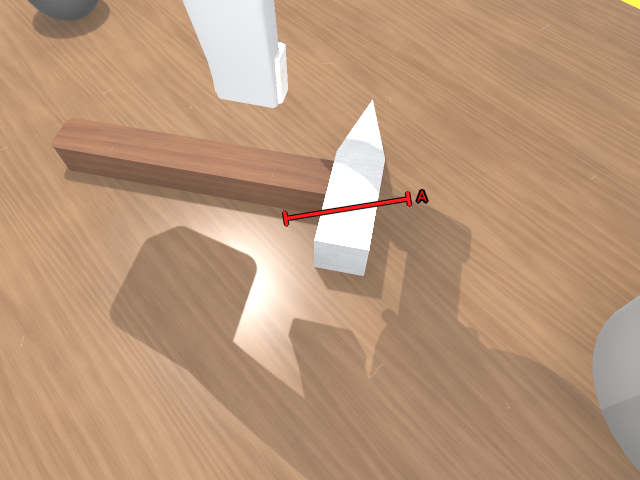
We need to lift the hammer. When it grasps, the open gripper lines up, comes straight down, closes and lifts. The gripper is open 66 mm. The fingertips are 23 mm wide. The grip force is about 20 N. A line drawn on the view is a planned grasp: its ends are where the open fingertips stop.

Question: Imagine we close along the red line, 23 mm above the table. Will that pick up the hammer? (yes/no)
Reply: yes
